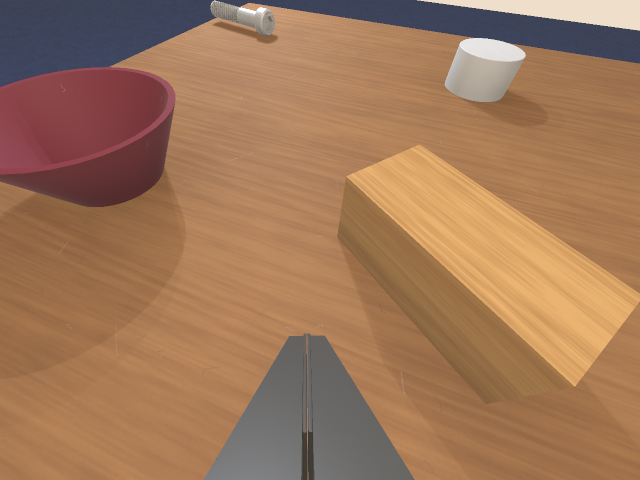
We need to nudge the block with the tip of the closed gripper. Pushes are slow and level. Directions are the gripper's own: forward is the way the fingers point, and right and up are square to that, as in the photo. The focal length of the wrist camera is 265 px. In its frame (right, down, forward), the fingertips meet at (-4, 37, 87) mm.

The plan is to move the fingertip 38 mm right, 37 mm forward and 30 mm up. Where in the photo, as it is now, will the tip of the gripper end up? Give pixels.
(391, 238)

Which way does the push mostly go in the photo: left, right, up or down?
up

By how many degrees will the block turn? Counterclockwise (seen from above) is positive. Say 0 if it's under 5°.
-17
